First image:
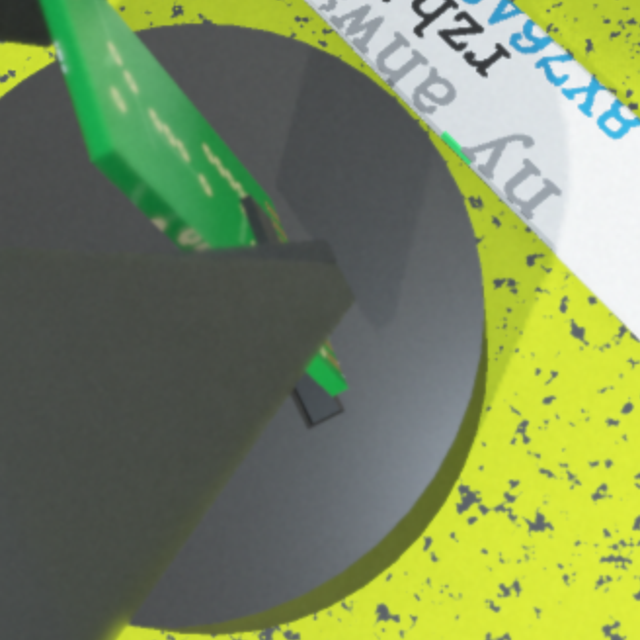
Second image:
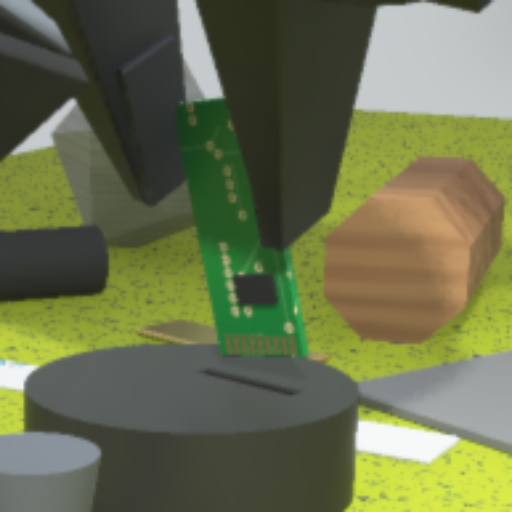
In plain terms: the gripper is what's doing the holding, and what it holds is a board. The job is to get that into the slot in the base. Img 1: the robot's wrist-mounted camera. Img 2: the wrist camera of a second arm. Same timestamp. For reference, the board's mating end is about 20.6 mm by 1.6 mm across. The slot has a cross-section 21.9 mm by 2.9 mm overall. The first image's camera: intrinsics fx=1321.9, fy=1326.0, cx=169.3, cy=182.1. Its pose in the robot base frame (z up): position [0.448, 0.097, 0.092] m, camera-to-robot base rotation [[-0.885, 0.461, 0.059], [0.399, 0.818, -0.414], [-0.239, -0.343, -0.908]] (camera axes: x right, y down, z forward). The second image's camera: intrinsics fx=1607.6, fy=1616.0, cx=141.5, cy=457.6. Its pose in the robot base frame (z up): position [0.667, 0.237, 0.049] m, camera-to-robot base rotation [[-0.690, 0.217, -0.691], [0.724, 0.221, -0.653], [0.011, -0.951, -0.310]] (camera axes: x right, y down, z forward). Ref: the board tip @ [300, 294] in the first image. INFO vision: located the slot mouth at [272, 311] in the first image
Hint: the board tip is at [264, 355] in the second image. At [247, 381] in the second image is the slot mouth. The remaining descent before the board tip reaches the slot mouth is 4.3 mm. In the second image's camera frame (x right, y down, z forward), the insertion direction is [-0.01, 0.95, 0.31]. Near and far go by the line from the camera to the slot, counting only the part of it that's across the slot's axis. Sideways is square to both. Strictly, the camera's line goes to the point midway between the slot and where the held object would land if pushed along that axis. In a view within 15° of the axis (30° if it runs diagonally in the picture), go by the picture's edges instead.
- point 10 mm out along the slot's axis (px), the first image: [253, 282]
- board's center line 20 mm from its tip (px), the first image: [216, 201]
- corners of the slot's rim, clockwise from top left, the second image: [196, 371], [206, 368], [300, 391], [290, 394]
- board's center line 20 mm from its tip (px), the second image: [243, 245]
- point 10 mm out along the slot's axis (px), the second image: [249, 326]
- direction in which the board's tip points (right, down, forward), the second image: [0.20, 0.94, 0.26]
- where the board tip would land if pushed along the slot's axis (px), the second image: [263, 379]
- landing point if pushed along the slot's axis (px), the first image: [307, 306]
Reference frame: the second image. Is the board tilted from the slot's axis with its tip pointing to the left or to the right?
right
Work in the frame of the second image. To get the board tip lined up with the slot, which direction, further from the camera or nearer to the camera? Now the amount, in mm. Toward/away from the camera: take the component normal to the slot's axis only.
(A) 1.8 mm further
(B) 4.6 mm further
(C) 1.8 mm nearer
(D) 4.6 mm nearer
C
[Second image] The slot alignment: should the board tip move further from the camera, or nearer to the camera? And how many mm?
1.8 mm nearer
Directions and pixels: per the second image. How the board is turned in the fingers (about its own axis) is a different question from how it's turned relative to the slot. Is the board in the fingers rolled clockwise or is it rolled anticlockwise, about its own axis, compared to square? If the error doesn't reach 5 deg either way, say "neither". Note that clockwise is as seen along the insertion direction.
neither
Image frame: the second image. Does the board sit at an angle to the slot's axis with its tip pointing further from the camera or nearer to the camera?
nearer
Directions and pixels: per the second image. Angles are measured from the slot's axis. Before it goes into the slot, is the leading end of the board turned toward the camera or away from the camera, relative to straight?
toward
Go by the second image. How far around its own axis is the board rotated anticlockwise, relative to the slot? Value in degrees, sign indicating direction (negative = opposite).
-4
